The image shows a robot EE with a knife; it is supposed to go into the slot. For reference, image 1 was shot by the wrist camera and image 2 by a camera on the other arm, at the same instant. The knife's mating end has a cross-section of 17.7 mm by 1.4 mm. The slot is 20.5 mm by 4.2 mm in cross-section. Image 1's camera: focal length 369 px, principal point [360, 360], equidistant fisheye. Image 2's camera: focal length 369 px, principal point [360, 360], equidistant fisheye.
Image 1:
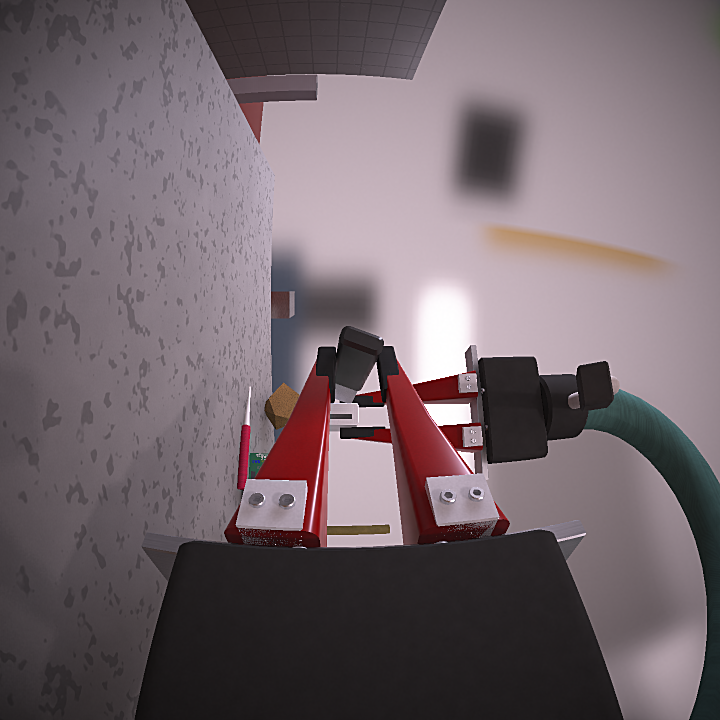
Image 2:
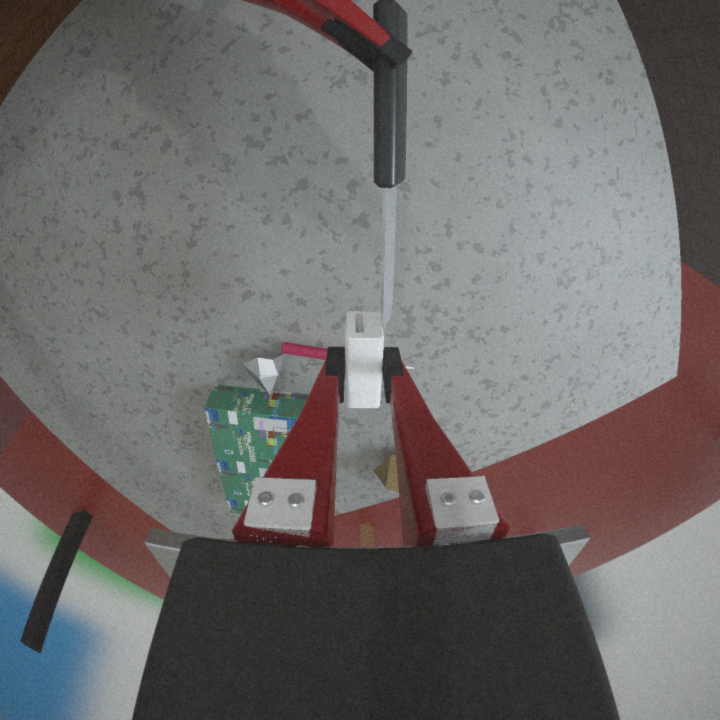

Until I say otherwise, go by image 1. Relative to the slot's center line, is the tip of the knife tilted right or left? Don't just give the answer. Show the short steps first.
Tip at [341, 400]
50 mm back along its center line: [345, 387]
If it were straight, that would be at [341, 386]
The difference has a component of 3.7 px right
At about 1.38 px/mm, that's 3.7 / 1.38 = 2.7 mm
Its tail end leans asin(2.7 / 50) = 3° that way, so its tip points left
Answer: Left
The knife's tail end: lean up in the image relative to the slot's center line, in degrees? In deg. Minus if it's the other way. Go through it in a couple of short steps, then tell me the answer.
Tip at [341, 400]
50 mm back along its center line: [345, 387]
If it were straight, that would be at [341, 386]
The difference has a component of 1.5 px down in the image
At about 1.33 px/mm, that's 1.5 / 1.33 = 1.1 mm
Its tail end leans asin(1.1 / 50) = 1° that way, so its tip points up in the image
Answer: -1
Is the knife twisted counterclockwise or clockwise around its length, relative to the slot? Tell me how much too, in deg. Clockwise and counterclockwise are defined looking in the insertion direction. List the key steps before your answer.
Across its tip, its midline runs from [334, 398] to [348, 403]
Matched to the slot, that would run from [334, 400] to [348, 400]
So it's rolled about 20° clockwise
Answer: 20° clockwise
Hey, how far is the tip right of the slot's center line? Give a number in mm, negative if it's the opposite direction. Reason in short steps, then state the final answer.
Tip at [341, 400], slot at [339, 416]
Gap along the axis ≈ 0.5 mm
Pushed straight in, it lands at [341, 400]
Its miss has a component of 1.2 px right
Scale that way ≈ 1.17 px/mm
Offset = 1.2 / 1.17 = 1.0 mm
Answer: 1.0
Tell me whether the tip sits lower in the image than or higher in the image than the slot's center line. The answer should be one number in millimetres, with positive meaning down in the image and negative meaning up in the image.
-13.7
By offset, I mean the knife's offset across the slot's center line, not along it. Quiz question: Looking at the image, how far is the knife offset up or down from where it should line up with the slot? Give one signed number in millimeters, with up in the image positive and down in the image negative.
+13.7 mm
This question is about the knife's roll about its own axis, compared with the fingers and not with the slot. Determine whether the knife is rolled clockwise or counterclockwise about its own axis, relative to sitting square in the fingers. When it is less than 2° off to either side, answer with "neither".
Clockwise
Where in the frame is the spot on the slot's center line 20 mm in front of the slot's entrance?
[339, 412]
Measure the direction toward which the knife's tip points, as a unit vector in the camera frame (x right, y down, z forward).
[-0.11, 0.29, 0.95]
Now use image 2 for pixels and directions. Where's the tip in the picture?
[386, 323]
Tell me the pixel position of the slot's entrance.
[359, 322]
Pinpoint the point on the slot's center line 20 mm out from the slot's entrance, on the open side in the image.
[360, 286]
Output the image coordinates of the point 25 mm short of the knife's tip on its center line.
[387, 278]
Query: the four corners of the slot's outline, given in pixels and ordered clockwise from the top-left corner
[355, 313], [363, 313], [364, 332], [355, 332]
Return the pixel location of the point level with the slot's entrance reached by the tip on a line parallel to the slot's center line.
[386, 324]
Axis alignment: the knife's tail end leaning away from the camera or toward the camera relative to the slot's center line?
Toward
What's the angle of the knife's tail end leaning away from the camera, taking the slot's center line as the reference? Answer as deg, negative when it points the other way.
-3
